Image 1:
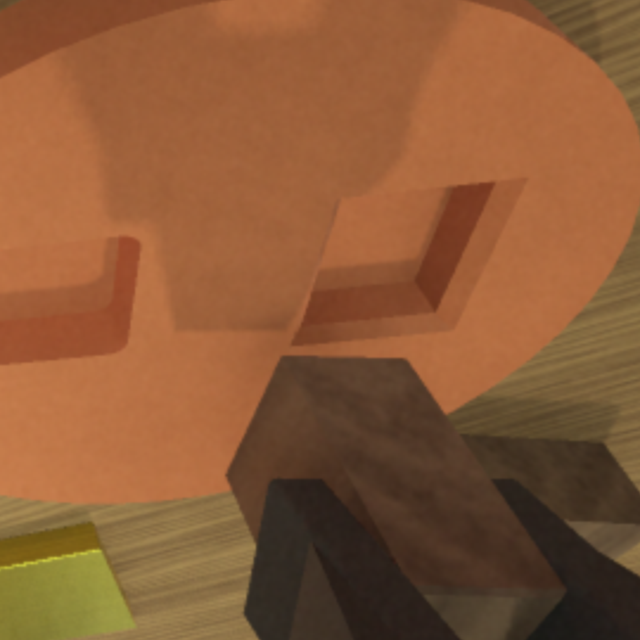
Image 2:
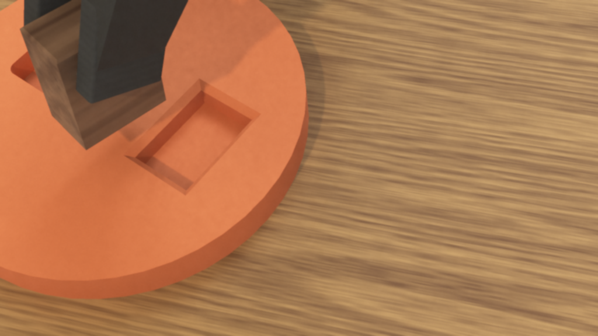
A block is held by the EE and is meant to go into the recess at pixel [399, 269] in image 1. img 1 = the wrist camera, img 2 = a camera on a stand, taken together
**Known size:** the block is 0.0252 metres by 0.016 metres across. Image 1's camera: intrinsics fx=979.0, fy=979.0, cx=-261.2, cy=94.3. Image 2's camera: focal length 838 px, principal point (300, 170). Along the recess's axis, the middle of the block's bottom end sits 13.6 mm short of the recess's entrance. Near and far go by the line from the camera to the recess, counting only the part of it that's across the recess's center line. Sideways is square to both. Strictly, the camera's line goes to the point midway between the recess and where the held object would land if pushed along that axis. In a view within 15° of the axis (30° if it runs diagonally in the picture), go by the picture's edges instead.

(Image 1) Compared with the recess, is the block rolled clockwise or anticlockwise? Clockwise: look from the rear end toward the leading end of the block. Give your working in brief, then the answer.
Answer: Across its leading end, its midline runs from (254, 414) to (363, 417)
Matched to the recess, that would run from (252, 421) to (366, 411)
So it's rolled about 10° clockwise
=> clockwise
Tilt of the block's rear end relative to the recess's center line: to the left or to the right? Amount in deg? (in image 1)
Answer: 3° right
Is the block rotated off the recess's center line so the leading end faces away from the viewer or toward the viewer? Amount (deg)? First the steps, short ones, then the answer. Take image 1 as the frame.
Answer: Leading end at (309, 416)
10 mm back along its center line: (344, 481)
If it were straight, that would be at (343, 485)
The difference has a component of 3.8 px toward the viewer
At about 3.85 px/mm, that's 3.8 / 3.85 = 1.0 mm
Its rear end leans asin(1.0 / 10) = 6° that way, so its leading end points away from the viewer
=> 6° away
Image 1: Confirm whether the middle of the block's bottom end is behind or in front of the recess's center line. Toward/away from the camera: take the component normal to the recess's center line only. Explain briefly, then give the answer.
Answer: Image 1: leading end at (309, 416), recess at (399, 269)
Image 2: leading end at (109, 109), recess at (192, 134)
Let g be the gap along the axis, d the offset away from image 1's camera, and s the offset to the right in image 1
s ≈ -19.1 mm
In image 1 it looks 12.8 mm out along the axis: 0.85 g + 0.53 d + 0.04 s = 12.8
In image 2 it looks 12.6 mm out along the axis: 0.6 g - 0.7 d - 0.38 s = 12.6
Solving: g = 13.5 mm, d = 3.9 mm
=> behind
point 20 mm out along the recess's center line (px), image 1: (483, 397)
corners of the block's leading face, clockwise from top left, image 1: (282, 355), (397, 358), (333, 471), (228, 468)
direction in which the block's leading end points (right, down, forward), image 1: [0.02, -0.56, 0.83]
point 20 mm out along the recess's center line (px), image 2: (178, 89)
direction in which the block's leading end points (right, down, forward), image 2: [0.01, 0.62, 0.79]
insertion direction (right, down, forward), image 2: [0.08, 0.54, 0.84]
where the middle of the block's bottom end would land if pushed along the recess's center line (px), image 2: (122, 138)
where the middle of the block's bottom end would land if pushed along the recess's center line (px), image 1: (267, 333)
